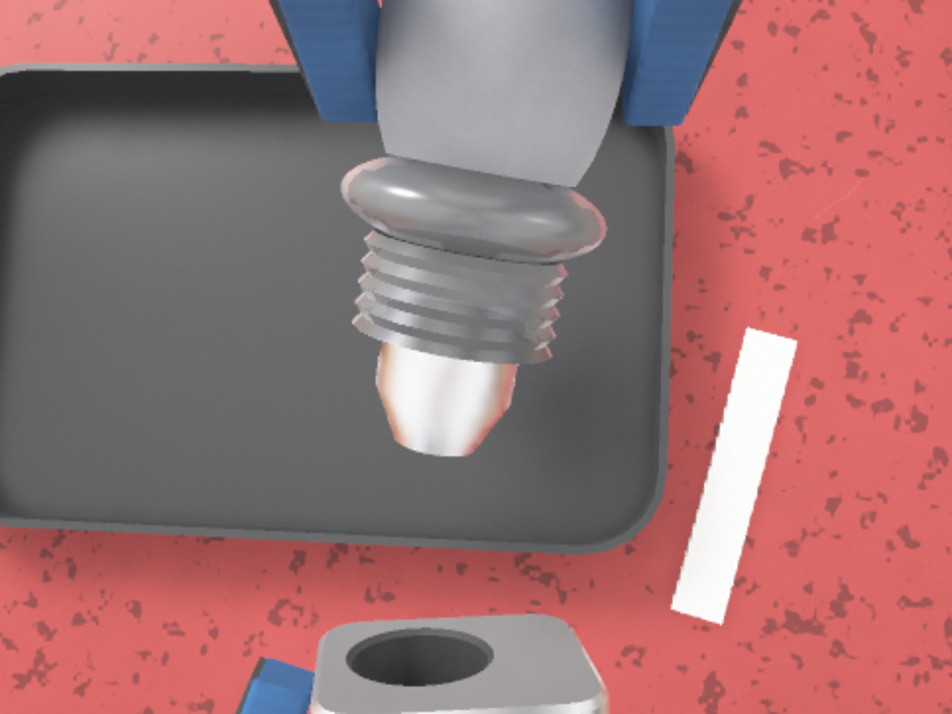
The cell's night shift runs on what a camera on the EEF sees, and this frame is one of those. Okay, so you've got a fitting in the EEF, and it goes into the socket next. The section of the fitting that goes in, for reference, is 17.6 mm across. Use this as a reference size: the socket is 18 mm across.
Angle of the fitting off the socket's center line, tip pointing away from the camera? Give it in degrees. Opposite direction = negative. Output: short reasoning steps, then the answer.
If it were straight, the fitting would be seen about 80° from end-on
It's seen about 73° from end-on
Its back end leans 80 - 73 = 7° toward the camera, so its tip points away from the camera
Answer: 7
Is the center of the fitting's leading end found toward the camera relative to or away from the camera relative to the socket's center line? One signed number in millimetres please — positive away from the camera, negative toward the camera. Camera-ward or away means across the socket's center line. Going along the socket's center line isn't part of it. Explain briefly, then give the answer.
Tip at [434, 442], socket at [420, 654]
Gap along the axis ≈ 28.1 mm
Pushed straight in, it lands at [436, 649]
Its miss has a component of 4.8 px away from the camera
Scale that way ≈ 2.93 px/mm
Offset = 4.8 / 2.93 = 1.6 mm
Answer: 1.6
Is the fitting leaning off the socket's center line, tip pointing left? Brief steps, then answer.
Tip at [434, 442]
50 mm back along its center line: [502, 44]
If it were straight, that would be at [430, 46]
The difference has a component of 69.5 px right
At about 8.22 px/mm, that's 69.5 / 8.22 = 8.5 mm
Its back end leans asin(8.5 / 50) = 10° that way, so its tip points left
Answer: Yes
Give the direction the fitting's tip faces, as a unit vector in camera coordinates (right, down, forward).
[-0.17, 0.96, 0.23]
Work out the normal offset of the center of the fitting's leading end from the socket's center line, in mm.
2.7 mm
